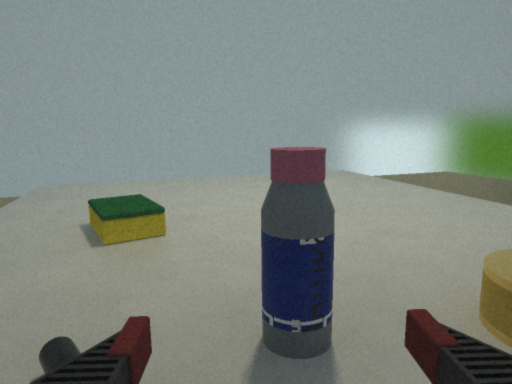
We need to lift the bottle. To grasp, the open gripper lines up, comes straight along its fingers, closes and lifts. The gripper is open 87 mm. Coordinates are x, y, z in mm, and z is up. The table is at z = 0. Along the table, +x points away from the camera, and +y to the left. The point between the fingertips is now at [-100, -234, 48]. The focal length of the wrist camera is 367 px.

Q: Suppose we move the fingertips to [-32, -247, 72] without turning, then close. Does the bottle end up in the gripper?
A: Yes.

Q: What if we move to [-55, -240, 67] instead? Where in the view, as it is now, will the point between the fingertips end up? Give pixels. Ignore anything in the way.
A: [285, 238]

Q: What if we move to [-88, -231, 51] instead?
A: [270, 307]
